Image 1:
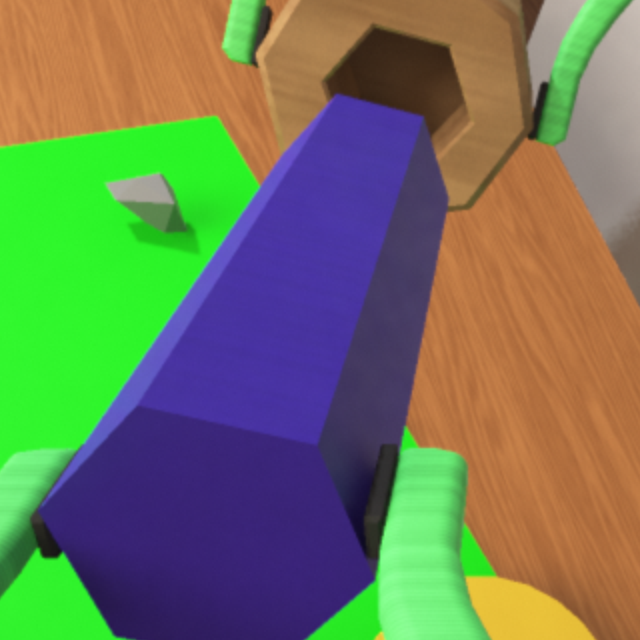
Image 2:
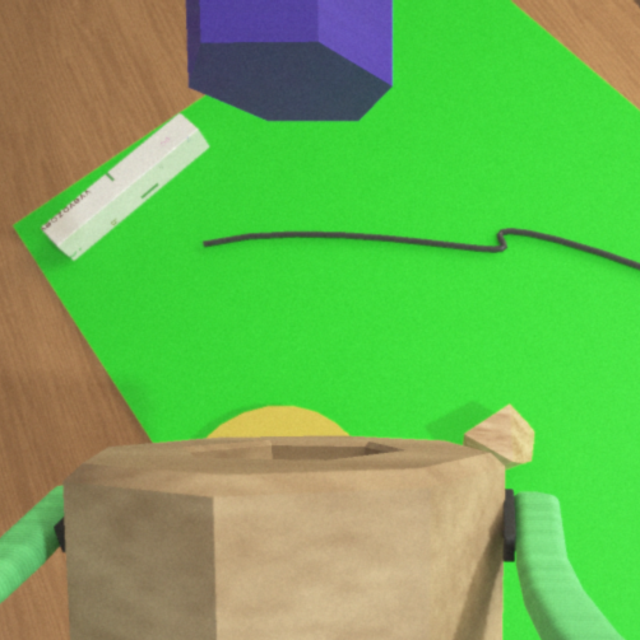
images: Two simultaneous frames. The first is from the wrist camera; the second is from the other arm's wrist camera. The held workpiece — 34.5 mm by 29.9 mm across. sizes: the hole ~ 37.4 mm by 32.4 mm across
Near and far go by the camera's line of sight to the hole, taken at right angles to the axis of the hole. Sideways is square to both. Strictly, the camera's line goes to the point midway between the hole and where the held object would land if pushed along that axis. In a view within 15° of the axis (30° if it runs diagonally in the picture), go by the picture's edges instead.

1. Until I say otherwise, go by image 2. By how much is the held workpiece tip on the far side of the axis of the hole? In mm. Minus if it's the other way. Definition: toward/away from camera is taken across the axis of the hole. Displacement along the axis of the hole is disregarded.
0.1
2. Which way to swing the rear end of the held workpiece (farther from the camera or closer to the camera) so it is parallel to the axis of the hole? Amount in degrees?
0°
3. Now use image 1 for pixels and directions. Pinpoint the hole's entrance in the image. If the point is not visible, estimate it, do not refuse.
(398, 102)
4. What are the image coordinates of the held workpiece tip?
(366, 177)
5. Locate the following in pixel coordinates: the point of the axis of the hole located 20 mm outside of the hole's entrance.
(389, 123)
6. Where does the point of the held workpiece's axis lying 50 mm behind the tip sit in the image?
(325, 272)
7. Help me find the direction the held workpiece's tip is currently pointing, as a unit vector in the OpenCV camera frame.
[0.00, -0.50, 0.87]
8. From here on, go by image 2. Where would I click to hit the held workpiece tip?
(290, 86)
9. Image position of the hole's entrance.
(294, 448)
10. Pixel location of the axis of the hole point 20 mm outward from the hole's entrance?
(293, 333)
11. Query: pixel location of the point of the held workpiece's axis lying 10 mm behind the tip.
(289, 23)
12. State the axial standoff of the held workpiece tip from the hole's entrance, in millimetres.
60.8 mm
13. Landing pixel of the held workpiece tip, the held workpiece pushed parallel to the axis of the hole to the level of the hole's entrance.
(294, 448)
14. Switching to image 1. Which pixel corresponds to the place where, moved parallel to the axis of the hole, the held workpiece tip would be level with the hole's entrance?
(398, 103)
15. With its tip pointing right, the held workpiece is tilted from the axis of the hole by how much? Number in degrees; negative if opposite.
0
